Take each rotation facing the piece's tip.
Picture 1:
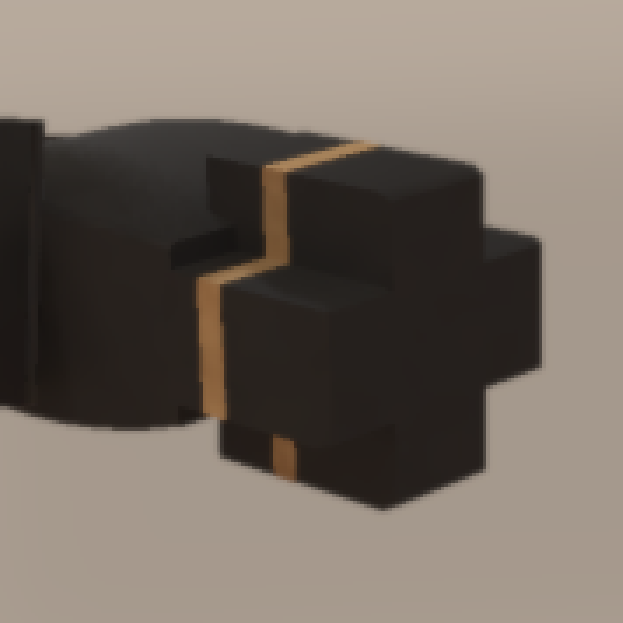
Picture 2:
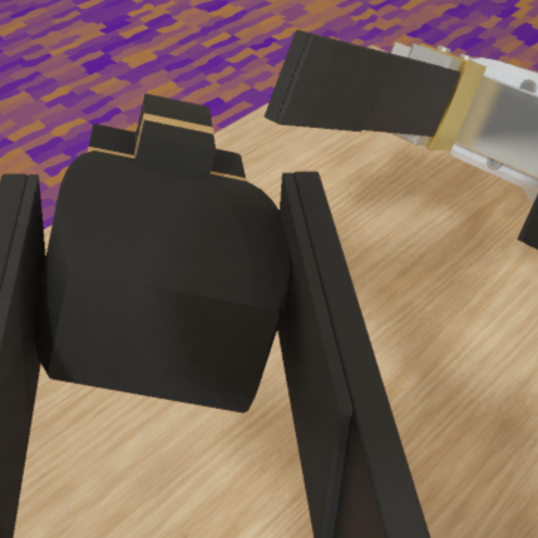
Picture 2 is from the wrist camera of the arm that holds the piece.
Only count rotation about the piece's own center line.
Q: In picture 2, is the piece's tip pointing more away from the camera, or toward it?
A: Away
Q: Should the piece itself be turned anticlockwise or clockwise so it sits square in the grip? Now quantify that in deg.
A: Clockwise, 13°
